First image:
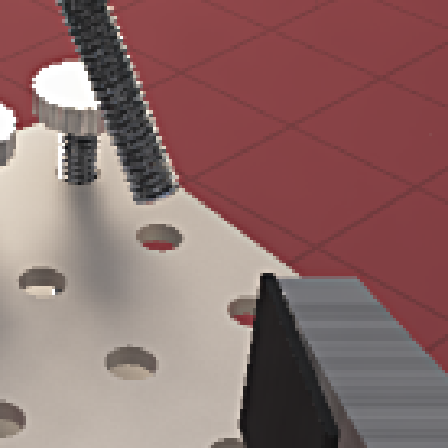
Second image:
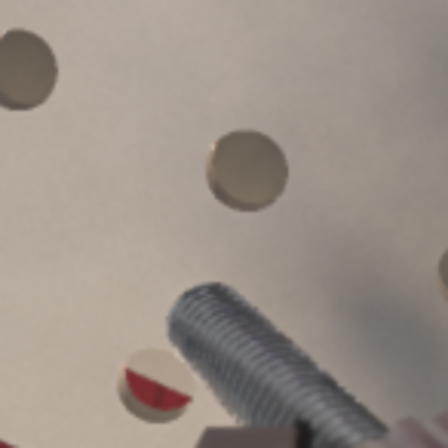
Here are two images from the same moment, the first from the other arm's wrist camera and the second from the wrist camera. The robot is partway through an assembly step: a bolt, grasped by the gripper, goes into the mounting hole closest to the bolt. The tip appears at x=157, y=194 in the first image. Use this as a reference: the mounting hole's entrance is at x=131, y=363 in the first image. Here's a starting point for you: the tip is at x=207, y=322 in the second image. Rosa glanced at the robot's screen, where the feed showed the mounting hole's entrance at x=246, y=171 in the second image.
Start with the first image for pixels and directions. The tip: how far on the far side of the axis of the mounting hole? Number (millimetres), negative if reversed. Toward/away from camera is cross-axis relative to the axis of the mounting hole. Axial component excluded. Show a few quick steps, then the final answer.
The first image: tip at x=157, y=194, mounting hole at x=131, y=363
The second image: tip at x=207, y=322, mounting hole at x=246, y=171
Let g be the gap along the axis, d the offset away from the first image's camera, and s the offset to the right in the first image
s ≈ 1.7 mm
In the first image it looks 27.5 mm out along the axis: 0.76 g + 0.65 d = 27.5
In the second image it looks 5.5 mm across the axis (right is positive): 0.9 d - 0.44 s = 5.5
Solving: g = 30.2 mm, d = 6.9 mm
Answer: 6.9
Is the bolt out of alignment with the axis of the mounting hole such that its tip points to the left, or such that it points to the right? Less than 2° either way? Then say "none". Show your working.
Tip at x=157, y=194
30 mm back along its center line: x=90, y=23
If it were straight, that would be at x=172, y=26
The difference has a component of 82.8 px to the left
At about 6.63 px/mm, that's 82.8 / 6.63 = 12.5 mm
Its rear end leans asin(12.5 / 30) = 25° that way, so its tip points to the right
Answer: right
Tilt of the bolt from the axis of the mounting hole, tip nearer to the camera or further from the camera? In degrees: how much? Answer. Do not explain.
14° nearer
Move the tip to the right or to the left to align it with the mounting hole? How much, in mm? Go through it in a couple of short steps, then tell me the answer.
Tip at x=157, y=194, mounting hole at x=131, y=363
Gap along the axis ≈ 30.1 mm
Pushed straight in, it lands at x=143, y=338
Its miss has a component of 10.0 px to the right
Scale that way ≈ 5.87 px/mm
Offset = 10.0 / 5.87 = 1.7 mm
Answer: 1.7 mm left
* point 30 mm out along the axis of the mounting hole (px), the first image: x=144, y=218
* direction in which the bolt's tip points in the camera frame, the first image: [0.39, 0.87, 0.29]
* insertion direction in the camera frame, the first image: [0.02, 0.80, 0.60]
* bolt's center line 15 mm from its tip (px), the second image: x=261, y=378
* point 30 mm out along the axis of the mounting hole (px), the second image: x=188, y=245
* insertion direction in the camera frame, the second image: [0.08, -0.36, 0.93]
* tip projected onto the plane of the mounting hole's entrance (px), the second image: x=261, y=235
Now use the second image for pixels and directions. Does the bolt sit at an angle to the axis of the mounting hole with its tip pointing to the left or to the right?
left
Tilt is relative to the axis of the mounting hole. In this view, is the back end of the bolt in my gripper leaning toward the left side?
No
